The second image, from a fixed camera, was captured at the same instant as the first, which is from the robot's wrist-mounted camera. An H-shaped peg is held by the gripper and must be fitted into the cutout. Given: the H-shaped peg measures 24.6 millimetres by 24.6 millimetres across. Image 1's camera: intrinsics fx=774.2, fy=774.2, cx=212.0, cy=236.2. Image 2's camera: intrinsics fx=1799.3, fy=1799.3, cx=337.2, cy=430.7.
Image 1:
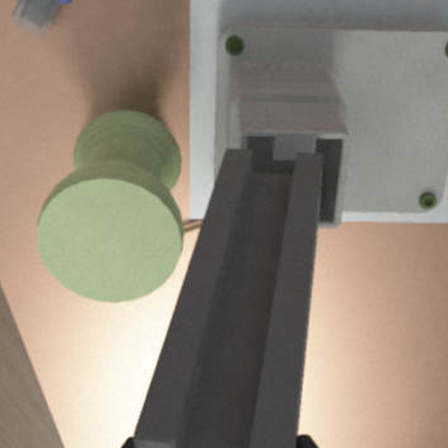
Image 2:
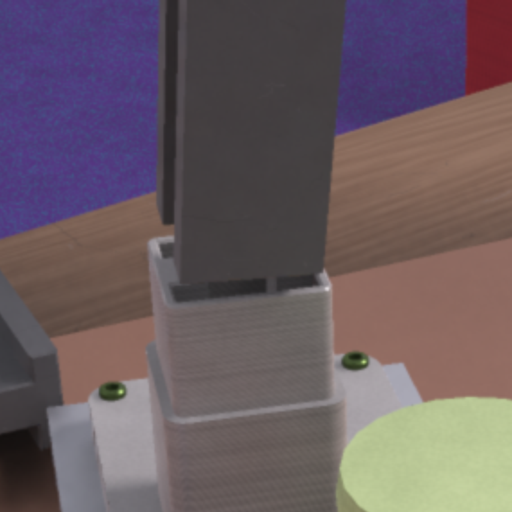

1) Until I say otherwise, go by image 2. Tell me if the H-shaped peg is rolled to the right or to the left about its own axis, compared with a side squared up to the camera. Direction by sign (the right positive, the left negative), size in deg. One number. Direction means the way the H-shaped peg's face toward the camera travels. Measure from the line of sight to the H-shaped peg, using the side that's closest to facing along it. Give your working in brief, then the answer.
Across its tip, its midline runs from (171, 245) to (303, 236)
Square to the camera, that would run from (170, 237) to (305, 244)
So it's rolled about 13° to the right
Final answer: 13
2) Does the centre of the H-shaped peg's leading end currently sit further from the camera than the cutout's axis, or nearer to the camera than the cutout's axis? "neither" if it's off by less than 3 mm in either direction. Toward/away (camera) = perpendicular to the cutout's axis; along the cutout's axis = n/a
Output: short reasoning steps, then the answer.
Image 2: tip at (237, 240), cutout at (237, 262)
Image 1: tip at (273, 191), cutout at (292, 181)
Let g be the gap along the axis, d the offset away from image 2's camera, and s the offset to the right in image 2
s ≈ 0.4 mm
In image 2 it looks 3.7 mm out along the axis: 0.9 g + 0.43 d = 3.7
In image 1 it looks -5.4 mm across the axis (right is positive): 0.93 d - 0.38 s = -5.4
Solving: g = 6.8 mm, d = -5.6 mm
Final answer: Nearer
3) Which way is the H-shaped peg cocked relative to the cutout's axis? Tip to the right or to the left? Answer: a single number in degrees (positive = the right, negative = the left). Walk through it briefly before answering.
Tip at (237, 240)
30 mm back along its center line: (245, 86)
If it were straight, that would be at (228, 75)
The difference has a component of 16.2 px to the right
At about 6.1 px/mm, that's 16.2 / 6.1 = 2.7 mm
Its rear end leans asin(2.7 / 30) = 5° that way, so its tip points to the left
Final answer: -5
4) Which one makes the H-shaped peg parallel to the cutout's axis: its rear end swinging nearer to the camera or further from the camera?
Further
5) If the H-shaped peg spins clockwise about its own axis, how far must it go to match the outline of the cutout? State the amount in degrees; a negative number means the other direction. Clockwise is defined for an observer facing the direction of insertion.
2
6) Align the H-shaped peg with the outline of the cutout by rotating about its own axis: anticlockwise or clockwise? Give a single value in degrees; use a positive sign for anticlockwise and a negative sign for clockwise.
-2
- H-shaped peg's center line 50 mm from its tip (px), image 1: (249, 311)
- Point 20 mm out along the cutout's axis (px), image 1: (299, 217)
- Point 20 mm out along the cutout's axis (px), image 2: (230, 157)
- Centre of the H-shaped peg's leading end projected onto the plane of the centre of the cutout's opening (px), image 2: (239, 276)
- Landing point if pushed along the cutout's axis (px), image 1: (271, 180)
